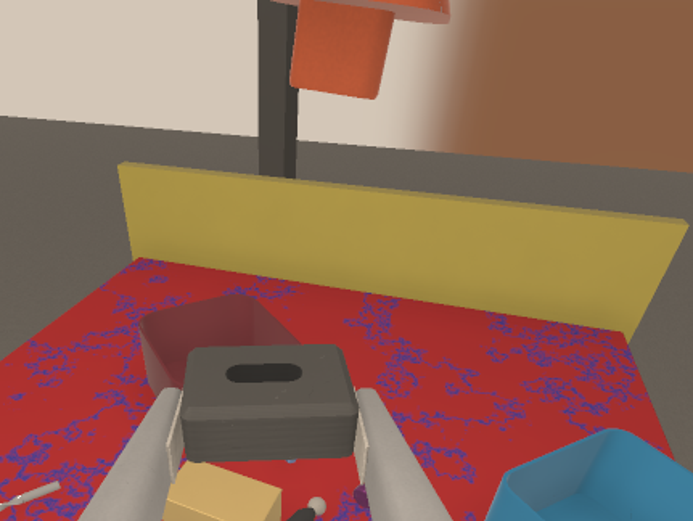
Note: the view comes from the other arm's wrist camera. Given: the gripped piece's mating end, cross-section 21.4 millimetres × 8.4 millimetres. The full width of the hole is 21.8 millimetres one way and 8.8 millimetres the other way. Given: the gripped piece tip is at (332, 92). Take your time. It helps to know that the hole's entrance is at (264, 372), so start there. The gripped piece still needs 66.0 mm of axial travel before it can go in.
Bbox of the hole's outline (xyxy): [225, 363, 302, 382]
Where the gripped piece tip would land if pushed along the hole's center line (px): (316, 331)

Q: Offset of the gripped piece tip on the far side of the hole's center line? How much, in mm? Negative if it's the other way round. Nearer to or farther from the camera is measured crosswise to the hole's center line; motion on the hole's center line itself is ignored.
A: 23.2

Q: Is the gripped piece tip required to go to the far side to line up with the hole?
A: No

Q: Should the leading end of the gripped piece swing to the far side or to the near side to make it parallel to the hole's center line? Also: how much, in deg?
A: Far side, 4°

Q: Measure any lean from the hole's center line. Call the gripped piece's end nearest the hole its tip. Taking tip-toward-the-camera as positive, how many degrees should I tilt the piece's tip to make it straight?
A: -4 degrees

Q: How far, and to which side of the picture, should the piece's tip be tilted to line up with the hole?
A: 7° to the right

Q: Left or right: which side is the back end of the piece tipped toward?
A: Right

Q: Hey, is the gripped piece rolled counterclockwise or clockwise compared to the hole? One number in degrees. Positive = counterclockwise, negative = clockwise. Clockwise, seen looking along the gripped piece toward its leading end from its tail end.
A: -19

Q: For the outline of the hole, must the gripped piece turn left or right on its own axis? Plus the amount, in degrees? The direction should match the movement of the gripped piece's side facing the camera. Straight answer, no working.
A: Right, 19°
